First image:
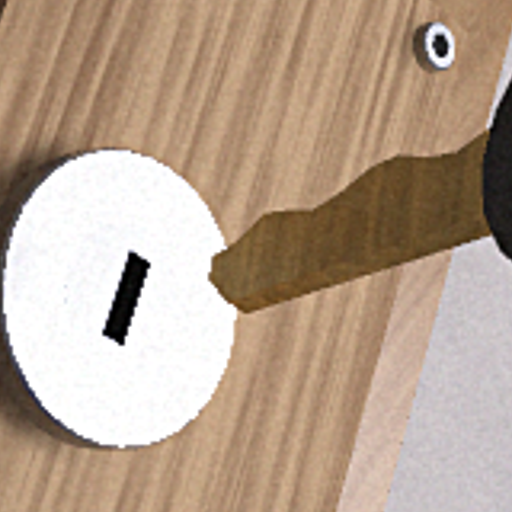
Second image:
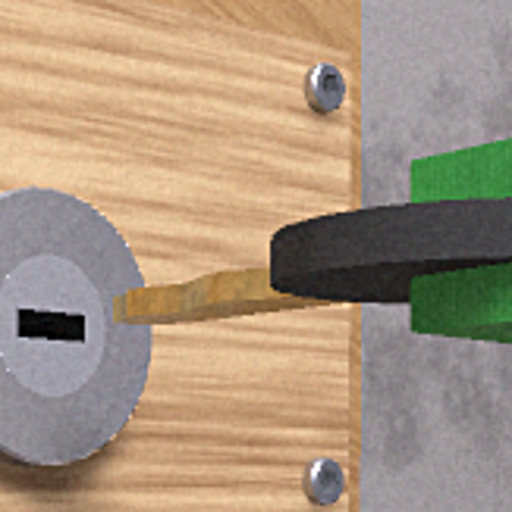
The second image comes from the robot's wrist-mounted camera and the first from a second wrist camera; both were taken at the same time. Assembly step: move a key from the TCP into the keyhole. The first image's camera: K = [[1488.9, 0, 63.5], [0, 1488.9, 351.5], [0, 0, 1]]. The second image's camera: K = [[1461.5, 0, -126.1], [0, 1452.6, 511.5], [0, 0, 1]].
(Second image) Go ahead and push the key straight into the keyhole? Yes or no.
No. Swing the key's rear end 9 deg away from the camera, pivoting on its tip. Shift the key 0.14 cm away from the camera. Then push it straight in.
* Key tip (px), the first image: [219, 273]
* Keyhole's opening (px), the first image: [126, 298]
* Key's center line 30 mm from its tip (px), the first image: [502, 172]
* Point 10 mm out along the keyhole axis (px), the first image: [196, 289]
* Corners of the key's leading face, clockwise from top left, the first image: [212, 254], [232, 266], [227, 292], [207, 279]
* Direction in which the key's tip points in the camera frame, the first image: [-0.60, 0.20, 0.78]
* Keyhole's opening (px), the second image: [51, 325]
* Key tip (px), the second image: [124, 310]
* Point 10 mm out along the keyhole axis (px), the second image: [117, 314]
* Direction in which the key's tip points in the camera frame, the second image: [-0.40, -0.04, 0.92]
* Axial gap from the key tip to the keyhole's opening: 1.25 cm
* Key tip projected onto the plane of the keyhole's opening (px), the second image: [40, 324]
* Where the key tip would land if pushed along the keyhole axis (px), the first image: [130, 284]
